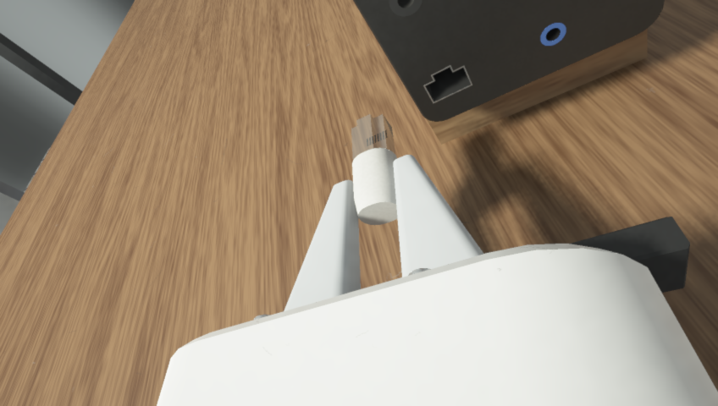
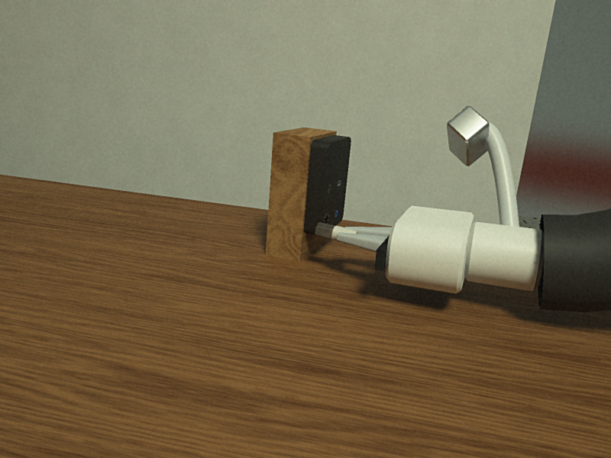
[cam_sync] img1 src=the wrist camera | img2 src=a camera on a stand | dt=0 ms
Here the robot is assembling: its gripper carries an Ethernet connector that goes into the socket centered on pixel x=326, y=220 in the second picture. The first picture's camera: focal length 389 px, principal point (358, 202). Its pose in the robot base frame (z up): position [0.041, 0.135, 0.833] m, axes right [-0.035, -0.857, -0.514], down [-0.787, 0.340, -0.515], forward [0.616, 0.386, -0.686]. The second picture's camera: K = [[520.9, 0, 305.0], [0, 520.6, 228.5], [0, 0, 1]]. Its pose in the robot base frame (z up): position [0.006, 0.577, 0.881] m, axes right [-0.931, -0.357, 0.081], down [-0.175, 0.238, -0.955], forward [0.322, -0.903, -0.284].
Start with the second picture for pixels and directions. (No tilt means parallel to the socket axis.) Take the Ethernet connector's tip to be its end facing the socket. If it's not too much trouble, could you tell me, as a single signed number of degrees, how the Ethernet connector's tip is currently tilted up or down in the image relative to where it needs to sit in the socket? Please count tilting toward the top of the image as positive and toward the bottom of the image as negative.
+3°
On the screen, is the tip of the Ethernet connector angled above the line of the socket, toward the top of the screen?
Yes
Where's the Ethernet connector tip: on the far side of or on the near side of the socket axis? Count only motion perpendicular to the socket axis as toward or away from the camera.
near side
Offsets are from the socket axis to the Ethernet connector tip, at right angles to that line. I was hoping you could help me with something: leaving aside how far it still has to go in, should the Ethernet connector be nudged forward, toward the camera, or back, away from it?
back
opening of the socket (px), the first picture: (448, 85)
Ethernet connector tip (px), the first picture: (371, 127)
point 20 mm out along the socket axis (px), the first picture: (460, 129)
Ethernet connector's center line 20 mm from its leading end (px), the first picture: (376, 174)
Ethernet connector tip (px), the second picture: (317, 228)
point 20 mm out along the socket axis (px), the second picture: (347, 224)
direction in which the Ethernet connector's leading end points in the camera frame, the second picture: [-0.92, -0.22, 0.32]
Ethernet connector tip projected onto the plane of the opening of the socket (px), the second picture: (315, 228)
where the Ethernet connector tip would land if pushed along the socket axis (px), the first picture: (371, 124)
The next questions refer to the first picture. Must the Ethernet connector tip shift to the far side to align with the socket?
no
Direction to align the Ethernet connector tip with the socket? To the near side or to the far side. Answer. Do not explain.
near side
